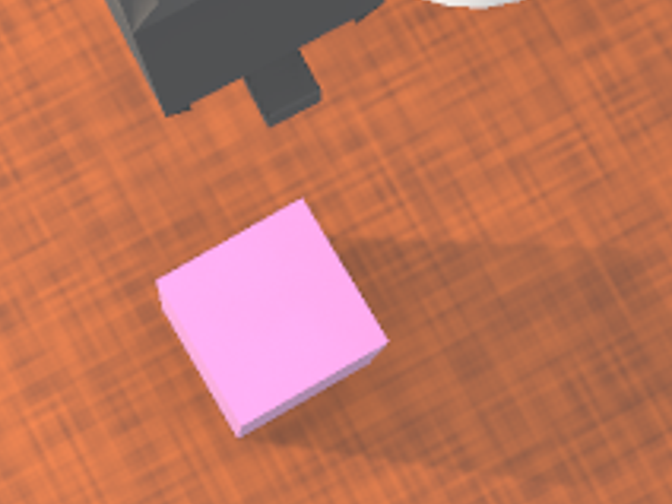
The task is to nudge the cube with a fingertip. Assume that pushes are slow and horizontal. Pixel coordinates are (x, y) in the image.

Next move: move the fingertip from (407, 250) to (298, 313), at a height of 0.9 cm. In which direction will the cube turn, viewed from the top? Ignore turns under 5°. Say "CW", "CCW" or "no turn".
no turn
